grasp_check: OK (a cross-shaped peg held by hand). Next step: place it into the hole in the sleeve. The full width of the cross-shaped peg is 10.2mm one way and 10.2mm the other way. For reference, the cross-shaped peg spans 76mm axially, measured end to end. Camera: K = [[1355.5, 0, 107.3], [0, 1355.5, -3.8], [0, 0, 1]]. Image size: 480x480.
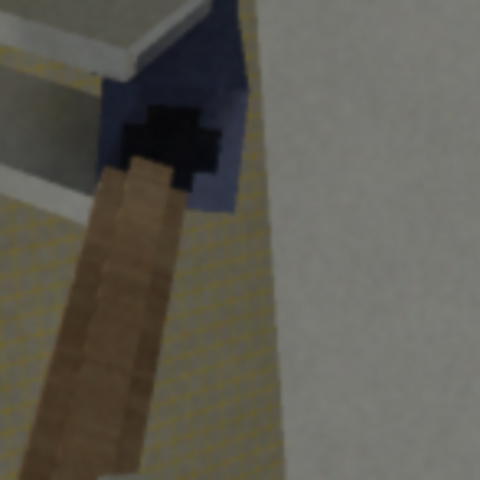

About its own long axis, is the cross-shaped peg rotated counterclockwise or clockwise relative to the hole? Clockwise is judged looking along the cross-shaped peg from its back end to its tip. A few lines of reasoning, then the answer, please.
Across its tip, its midline runs from (99,181) to (181,209)
Matched to the hole, that would run from (97,189) to (183,201)
So it's rolled about 13° clockwise
=> Clockwise
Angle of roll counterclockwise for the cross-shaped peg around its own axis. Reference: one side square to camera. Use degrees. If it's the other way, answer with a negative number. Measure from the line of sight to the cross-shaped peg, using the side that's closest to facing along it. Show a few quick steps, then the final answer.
Across its tip, its midline runs from (99,181) to (181,209)
Square to the camera, that would run from (97,185) to (183,205)
So it's rolled about 7° clockwise
=> -7
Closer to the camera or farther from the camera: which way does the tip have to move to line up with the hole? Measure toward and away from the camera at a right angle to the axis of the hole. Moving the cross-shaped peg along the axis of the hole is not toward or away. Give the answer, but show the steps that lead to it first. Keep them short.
Tip at (140,195), hole at (170,148)
Gap along the axis ≈ 2.6 mm
Pushed straight in, it lands at (140,182)
Its miss has a component of 33.9 px farther from the camera
Scale that way ≈ 7.23 px/mm
Offset = 33.9 / 7.23 = 4.7 mm
=> Closer
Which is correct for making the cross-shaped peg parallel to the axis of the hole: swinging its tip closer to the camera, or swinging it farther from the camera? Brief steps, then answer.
Tip at (140,195)
30 mm back along its center line: (97,383)
If it were straight, that would be at (139,367)
The difference has a component of 17.6 px farther from the camera
At about 8.08 px/mm, that's 17.6 / 8.08 = 2.2 mm
Its back end leans asin(2.2 / 30) = 4° that way, so its tip points closer to the camera
=> Farther
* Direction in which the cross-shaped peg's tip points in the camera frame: [0.16, -0.49, 0.86]
